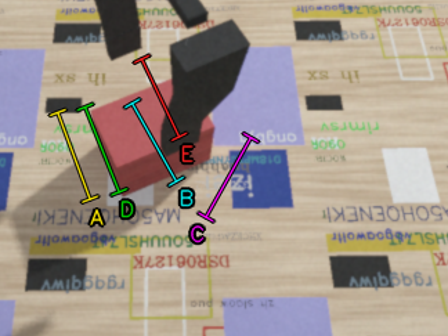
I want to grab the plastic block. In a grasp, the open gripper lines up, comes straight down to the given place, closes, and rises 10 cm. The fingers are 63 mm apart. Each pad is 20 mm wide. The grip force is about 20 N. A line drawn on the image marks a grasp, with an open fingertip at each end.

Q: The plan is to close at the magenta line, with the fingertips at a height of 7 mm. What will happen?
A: The fingers miss it, and close on air.
